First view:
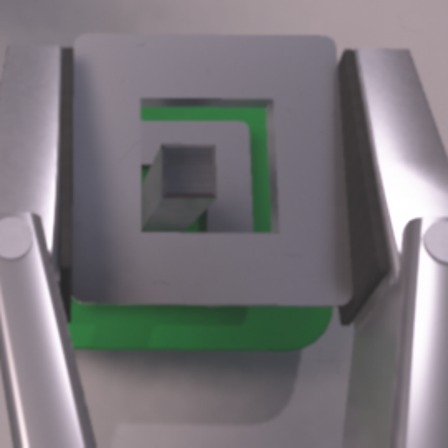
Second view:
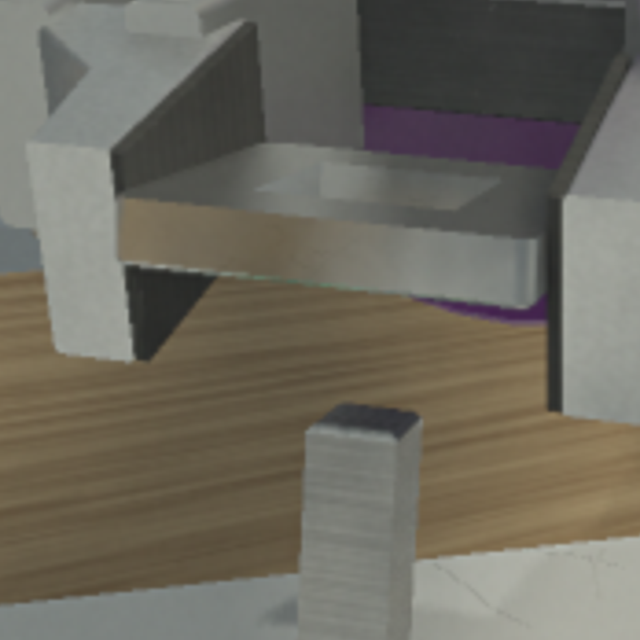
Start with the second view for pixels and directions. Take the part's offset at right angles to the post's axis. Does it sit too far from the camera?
Yes.
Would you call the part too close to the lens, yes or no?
No
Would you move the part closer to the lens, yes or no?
Yes
